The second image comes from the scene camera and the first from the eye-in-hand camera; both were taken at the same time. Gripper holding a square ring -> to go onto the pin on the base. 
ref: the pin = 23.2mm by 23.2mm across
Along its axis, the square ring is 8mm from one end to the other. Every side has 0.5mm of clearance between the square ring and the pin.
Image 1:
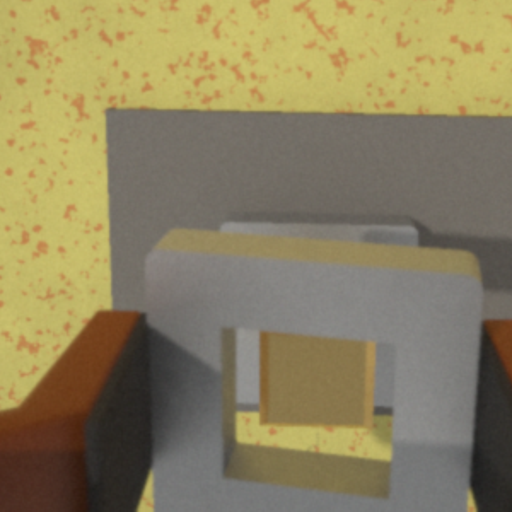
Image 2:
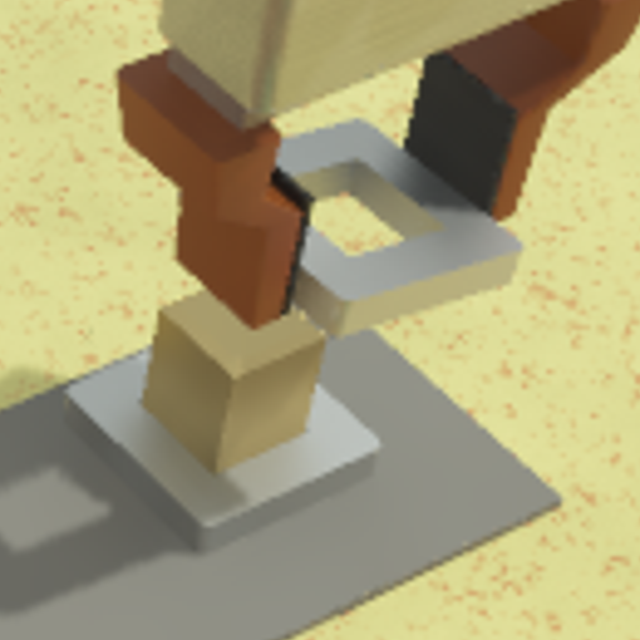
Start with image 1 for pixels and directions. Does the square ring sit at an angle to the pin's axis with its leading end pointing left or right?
Right
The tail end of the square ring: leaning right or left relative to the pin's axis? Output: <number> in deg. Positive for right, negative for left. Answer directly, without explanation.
-8
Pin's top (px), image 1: (316, 380)
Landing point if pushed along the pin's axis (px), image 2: (312, 373)
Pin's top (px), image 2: (244, 314)
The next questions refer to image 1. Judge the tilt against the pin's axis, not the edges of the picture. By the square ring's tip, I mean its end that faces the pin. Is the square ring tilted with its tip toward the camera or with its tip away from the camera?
It's tilted 2° with its tip toward the camera.
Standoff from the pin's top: 32.8 mm
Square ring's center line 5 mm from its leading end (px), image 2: (350, 220)
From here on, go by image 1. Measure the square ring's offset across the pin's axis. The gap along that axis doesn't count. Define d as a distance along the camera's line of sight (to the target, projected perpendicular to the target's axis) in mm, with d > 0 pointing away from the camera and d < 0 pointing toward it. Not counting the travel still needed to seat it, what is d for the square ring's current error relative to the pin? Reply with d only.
-19.6
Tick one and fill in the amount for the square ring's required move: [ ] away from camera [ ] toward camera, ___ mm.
Away from camera, 19.6 mm
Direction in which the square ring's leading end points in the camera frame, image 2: [-0.15, 0.77, 0.62]
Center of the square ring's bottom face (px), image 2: (342, 242)
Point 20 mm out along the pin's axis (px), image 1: (316, 444)
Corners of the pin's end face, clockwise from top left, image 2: (174, 302), (251, 269), (314, 326), (237, 360)
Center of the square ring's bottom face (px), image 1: (314, 381)
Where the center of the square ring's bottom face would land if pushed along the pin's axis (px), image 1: (315, 288)
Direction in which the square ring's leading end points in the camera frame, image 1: [0.16, -0.21, 0.96]
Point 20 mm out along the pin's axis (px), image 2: (261, 236)
